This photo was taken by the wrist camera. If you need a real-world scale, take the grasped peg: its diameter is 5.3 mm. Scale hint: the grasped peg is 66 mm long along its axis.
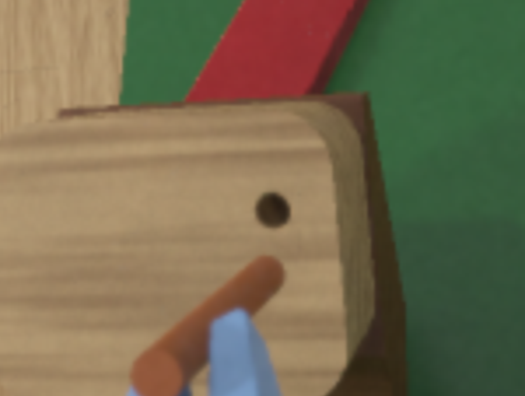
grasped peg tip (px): (266, 274)
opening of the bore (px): (273, 210)
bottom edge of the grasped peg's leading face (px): (267, 294)
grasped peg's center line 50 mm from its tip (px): (191, 344)
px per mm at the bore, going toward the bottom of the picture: 6.5
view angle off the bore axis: 10.5°
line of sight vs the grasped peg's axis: 13.0°
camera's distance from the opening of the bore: 25.6 cm
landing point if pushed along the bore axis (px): (294, 250)

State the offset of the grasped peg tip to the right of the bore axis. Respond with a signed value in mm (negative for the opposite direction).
3

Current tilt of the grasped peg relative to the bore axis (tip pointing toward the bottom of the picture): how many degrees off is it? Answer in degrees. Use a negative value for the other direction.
-1.0

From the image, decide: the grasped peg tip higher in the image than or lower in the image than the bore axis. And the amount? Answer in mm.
lower, 6 mm

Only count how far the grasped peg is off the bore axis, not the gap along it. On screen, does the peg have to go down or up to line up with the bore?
Up
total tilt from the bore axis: 1.1°
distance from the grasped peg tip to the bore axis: 7 mm
